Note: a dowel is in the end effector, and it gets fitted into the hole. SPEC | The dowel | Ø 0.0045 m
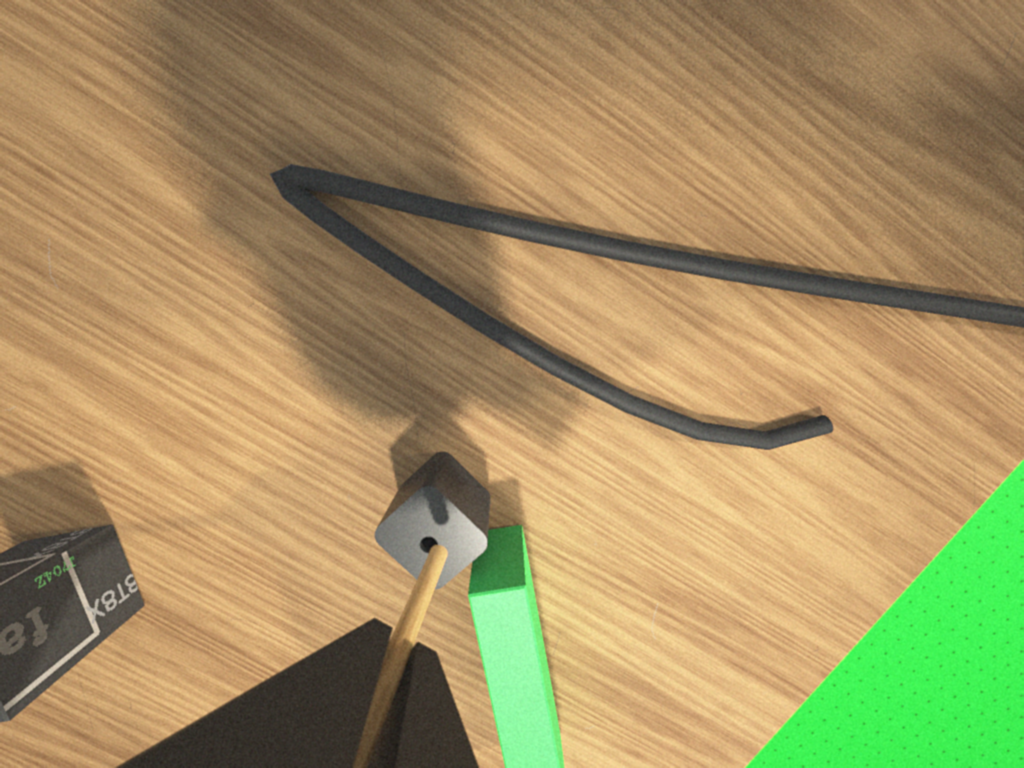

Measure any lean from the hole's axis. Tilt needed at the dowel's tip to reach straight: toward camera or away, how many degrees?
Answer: Away, 2.2°
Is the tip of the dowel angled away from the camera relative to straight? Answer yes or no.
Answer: no
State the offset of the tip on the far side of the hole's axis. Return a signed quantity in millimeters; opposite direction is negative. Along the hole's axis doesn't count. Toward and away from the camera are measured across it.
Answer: -4.4
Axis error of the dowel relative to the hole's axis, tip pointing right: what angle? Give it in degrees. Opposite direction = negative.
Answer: +4.8
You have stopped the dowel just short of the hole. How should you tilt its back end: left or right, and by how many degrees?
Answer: Right, 4.8°
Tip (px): (439, 552)
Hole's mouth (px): (428, 544)
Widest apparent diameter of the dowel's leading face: 17 px
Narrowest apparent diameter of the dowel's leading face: 15 px
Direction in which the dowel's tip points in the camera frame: [0.09, -0.20, 0.98]
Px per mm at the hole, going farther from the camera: 3.3
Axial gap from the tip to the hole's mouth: 8.9 mm
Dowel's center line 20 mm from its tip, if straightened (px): (424, 606)
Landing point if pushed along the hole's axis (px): (443, 533)
